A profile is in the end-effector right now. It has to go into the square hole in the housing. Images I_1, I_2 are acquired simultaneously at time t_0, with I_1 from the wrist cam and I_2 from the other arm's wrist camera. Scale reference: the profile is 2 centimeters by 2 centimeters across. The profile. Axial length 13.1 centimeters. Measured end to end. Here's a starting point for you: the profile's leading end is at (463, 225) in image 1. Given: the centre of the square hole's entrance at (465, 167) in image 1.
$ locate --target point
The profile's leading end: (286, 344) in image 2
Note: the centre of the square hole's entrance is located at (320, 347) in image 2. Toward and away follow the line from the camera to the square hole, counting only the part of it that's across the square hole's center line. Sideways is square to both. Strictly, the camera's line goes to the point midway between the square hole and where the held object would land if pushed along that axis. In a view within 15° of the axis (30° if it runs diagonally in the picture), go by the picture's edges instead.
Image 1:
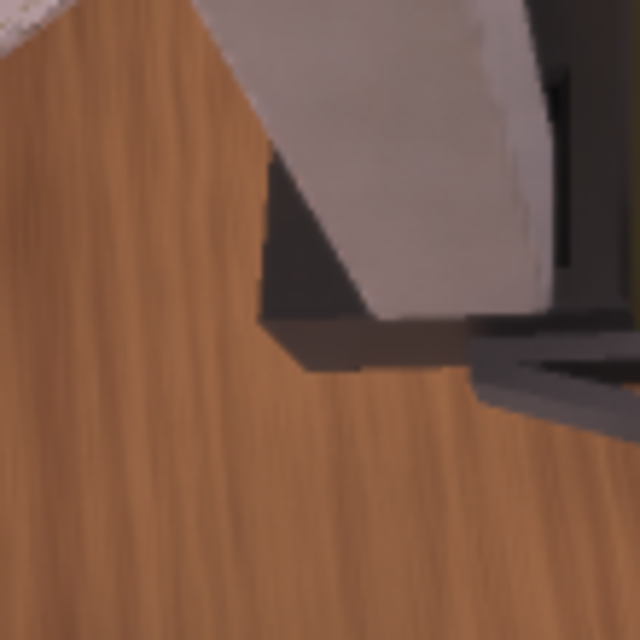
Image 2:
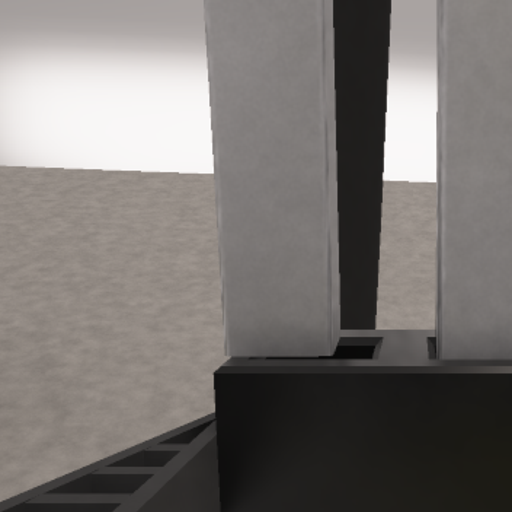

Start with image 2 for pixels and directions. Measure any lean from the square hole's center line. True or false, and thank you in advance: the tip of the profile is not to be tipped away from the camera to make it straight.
True

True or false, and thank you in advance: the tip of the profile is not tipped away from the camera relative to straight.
False

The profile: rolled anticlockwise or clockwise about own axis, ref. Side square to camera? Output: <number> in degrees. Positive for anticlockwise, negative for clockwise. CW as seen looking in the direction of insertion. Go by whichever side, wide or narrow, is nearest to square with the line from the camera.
-9.0

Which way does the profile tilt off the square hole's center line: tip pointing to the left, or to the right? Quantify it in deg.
0.4 degrees right

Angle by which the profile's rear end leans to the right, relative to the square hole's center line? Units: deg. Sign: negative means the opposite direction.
-0.4

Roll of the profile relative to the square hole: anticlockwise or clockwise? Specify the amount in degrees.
1.0 degrees anticlockwise
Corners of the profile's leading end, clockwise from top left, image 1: (375, 142), (553, 135), (554, 311), (369, 319)
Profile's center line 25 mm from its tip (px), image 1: (438, 157)
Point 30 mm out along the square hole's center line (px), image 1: (424, 78)
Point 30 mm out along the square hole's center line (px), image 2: (317, 190)
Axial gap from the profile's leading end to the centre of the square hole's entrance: 0.5 mm
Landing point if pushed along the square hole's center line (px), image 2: (286, 347)
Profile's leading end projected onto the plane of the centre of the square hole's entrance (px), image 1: (464, 227)

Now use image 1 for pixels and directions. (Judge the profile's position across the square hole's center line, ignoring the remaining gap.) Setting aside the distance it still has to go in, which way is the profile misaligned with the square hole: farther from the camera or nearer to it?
Nearer

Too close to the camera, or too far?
Too close.
